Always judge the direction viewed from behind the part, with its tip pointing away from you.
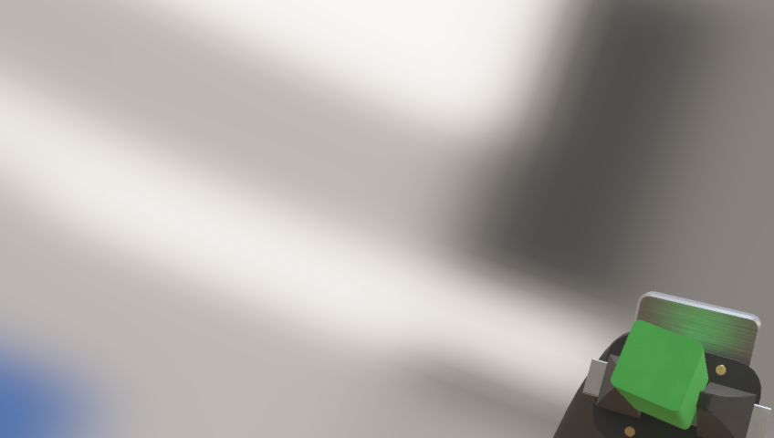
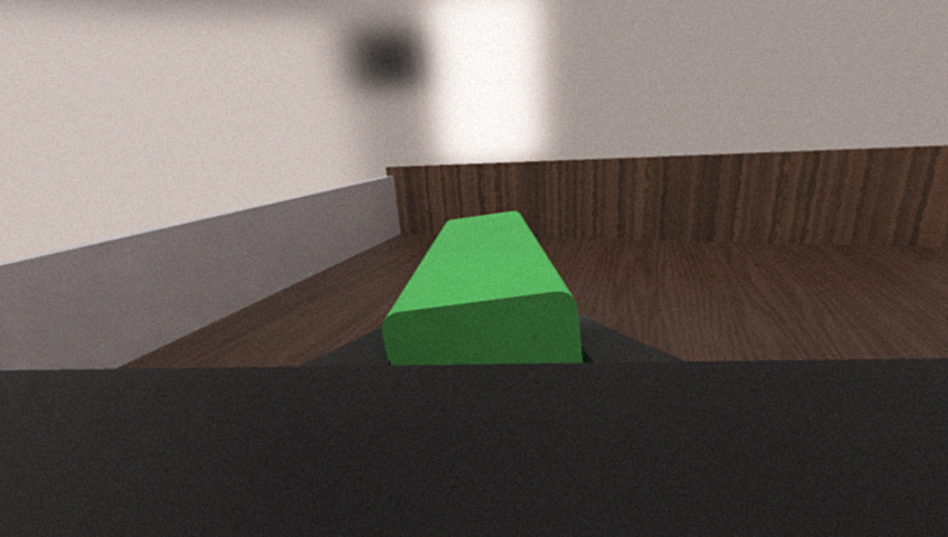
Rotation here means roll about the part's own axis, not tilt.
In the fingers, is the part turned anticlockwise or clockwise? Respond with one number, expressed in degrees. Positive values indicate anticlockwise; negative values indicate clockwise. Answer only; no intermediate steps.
7

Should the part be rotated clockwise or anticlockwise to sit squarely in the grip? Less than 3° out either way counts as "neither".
clockwise

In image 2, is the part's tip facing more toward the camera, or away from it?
away
